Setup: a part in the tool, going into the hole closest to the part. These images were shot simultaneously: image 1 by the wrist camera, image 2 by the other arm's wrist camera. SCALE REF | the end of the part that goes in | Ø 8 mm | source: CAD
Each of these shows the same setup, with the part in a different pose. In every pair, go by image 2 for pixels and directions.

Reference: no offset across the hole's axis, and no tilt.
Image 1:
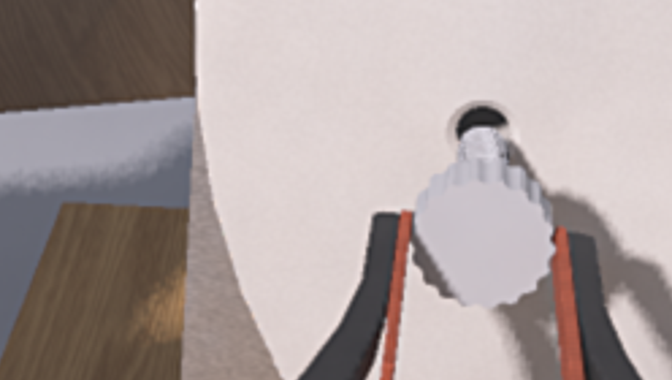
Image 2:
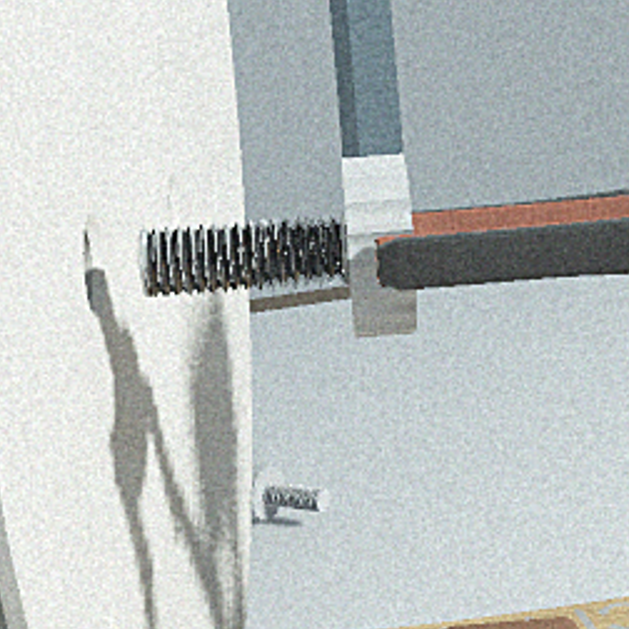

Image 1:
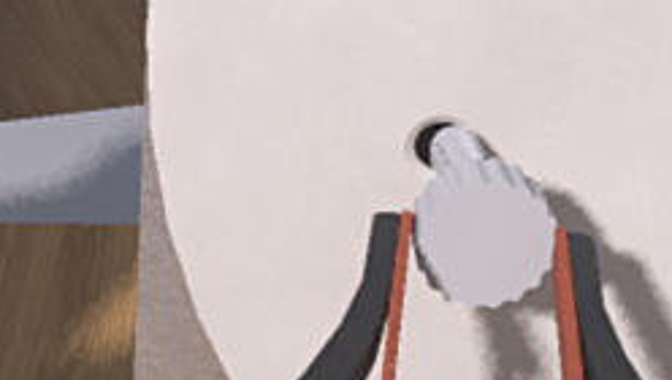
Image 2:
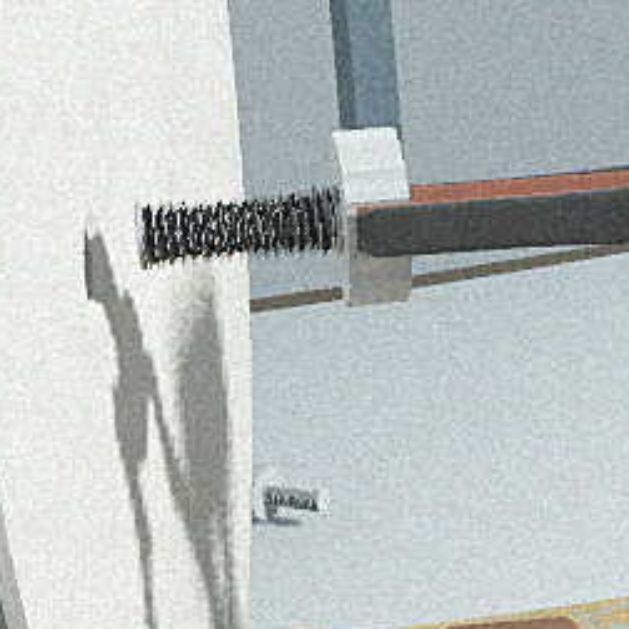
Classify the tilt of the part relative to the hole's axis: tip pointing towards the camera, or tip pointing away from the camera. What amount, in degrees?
5° towards
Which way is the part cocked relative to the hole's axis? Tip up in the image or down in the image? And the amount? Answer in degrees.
1° down
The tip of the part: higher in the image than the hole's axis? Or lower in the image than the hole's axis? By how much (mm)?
2.9 mm higher
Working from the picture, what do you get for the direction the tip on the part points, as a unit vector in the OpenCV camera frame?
[-0.99, 0.09, 0.11]

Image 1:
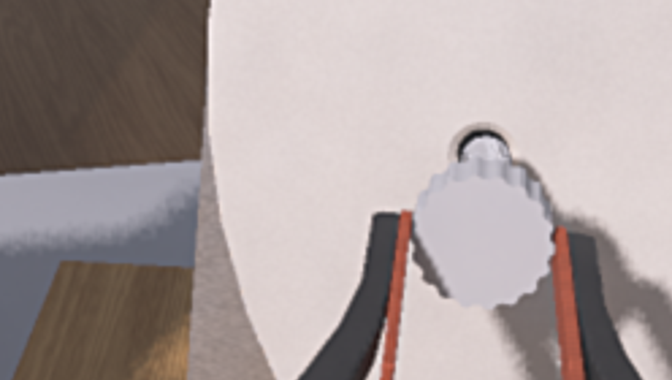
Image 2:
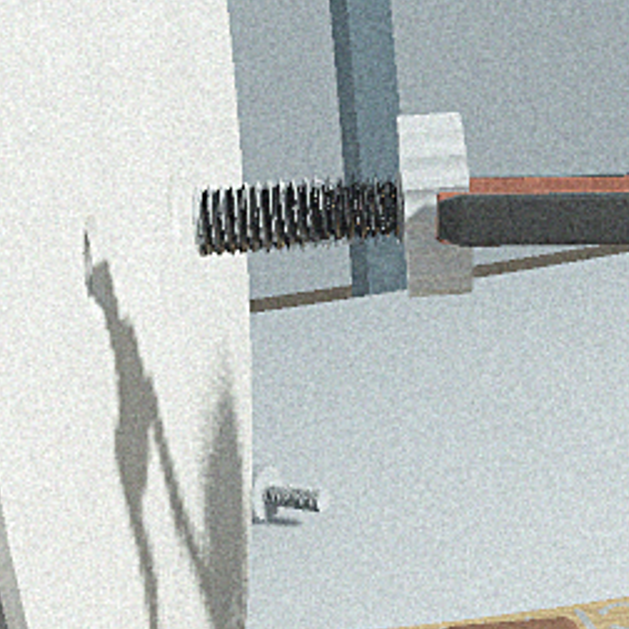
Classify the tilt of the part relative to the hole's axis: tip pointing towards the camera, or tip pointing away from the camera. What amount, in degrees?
2° away
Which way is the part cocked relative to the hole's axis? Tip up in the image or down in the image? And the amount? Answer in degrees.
0°
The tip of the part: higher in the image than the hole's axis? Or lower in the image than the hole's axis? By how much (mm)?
4.0 mm higher
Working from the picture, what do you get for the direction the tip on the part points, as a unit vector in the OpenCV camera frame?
[-0.97, 0.08, 0.22]

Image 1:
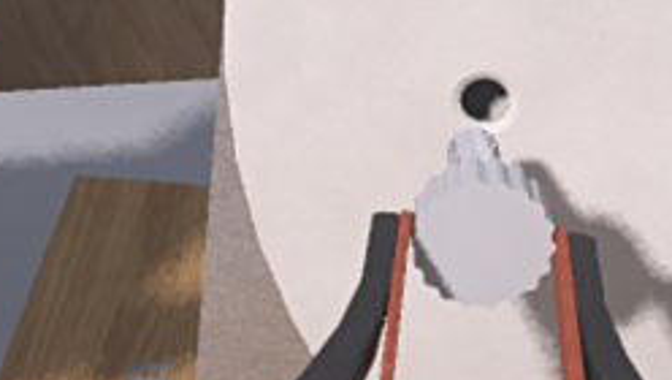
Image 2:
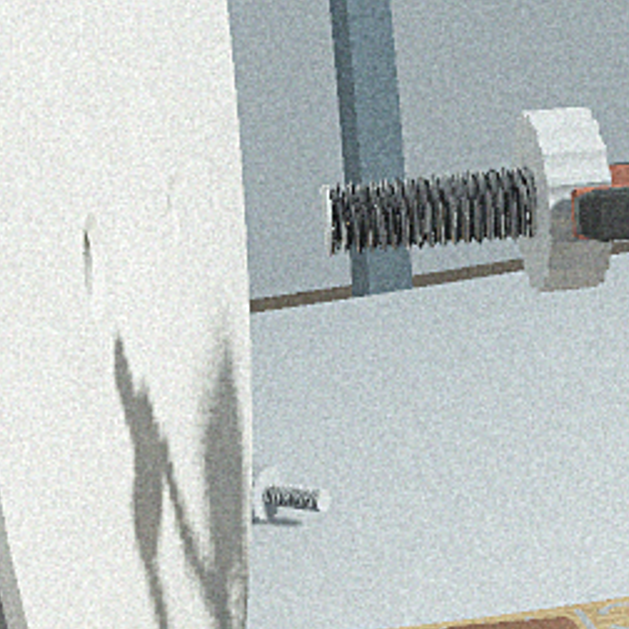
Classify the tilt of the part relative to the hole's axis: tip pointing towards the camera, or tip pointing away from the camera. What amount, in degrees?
4° towards
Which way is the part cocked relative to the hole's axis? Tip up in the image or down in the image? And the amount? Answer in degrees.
0°
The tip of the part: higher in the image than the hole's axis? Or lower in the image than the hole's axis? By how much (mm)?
3.2 mm higher
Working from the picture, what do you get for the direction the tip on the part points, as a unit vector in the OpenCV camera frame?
[-0.99, 0.08, 0.13]

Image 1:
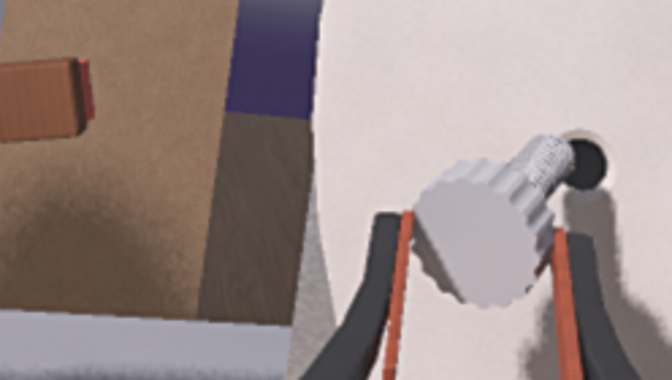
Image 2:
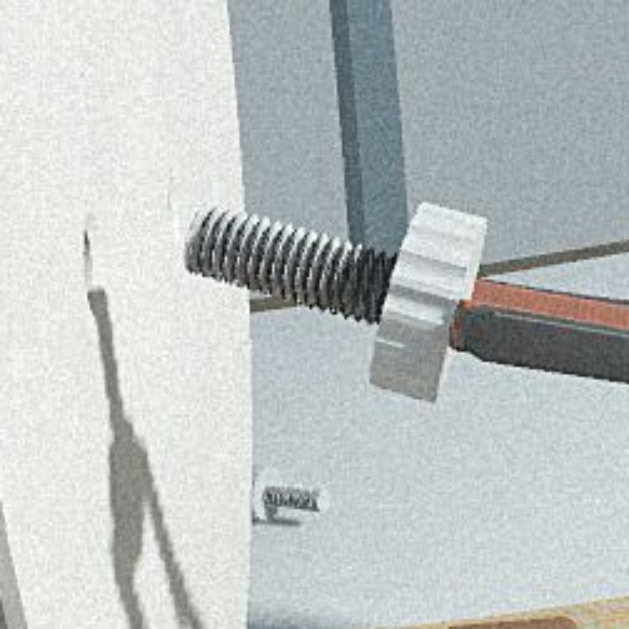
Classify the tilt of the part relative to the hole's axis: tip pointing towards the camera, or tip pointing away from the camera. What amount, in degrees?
10° away
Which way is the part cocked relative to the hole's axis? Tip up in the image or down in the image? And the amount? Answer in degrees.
19° up
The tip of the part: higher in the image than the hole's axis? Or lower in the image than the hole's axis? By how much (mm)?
2.4 mm higher
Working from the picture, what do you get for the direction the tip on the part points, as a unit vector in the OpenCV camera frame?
[-0.90, -0.24, 0.37]
